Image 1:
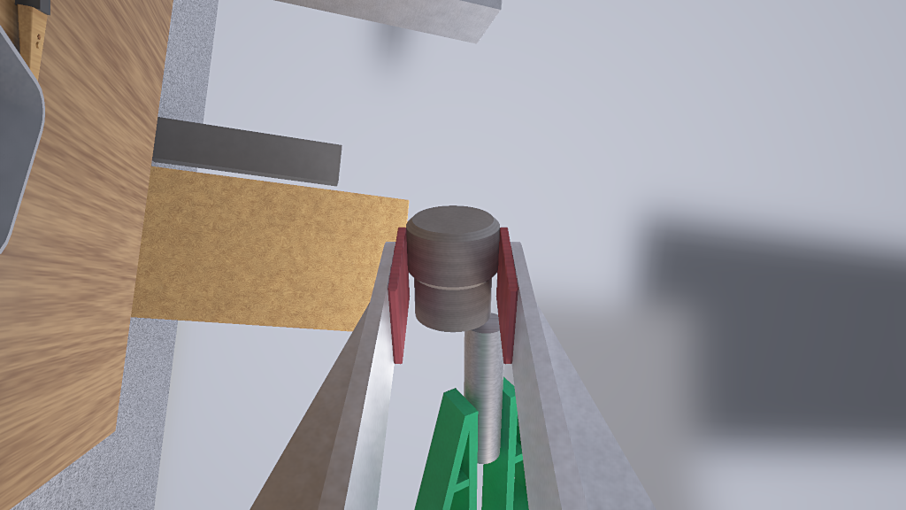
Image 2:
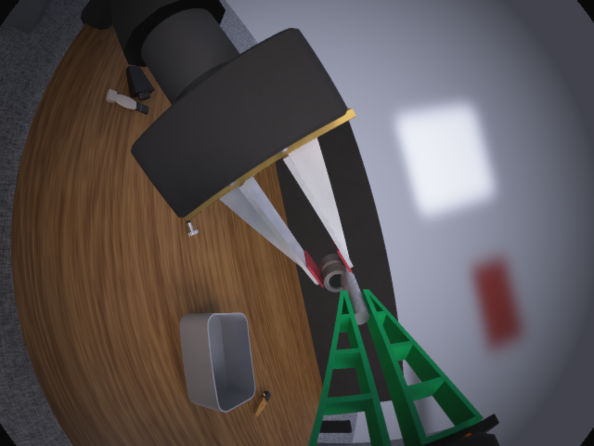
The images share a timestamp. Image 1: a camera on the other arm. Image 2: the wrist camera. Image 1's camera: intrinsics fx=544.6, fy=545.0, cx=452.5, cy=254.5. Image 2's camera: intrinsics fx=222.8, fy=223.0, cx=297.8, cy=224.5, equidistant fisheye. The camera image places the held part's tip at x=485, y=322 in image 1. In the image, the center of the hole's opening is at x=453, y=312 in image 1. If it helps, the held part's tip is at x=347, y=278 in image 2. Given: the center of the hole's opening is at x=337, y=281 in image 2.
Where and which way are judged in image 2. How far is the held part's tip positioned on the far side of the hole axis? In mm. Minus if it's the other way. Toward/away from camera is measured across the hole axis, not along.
-2.3

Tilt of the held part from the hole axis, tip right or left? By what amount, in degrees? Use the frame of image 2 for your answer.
0°

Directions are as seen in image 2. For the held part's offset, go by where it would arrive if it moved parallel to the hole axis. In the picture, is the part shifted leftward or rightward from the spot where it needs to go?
It's shifted rightward.

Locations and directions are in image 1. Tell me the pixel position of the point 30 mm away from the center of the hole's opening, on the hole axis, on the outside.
x=453, y=403

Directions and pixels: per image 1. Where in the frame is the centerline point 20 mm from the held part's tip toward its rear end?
x=483, y=383

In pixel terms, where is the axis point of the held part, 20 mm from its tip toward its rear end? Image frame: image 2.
x=352, y=294

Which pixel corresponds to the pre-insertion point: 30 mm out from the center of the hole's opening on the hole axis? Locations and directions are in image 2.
x=343, y=307

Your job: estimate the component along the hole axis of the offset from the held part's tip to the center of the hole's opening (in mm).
2.8

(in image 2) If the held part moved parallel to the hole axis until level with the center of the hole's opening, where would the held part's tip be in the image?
x=346, y=276

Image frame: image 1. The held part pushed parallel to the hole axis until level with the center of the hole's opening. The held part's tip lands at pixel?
x=485, y=313

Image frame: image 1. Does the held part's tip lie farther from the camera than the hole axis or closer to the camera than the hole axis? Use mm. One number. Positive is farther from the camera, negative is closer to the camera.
-0.4
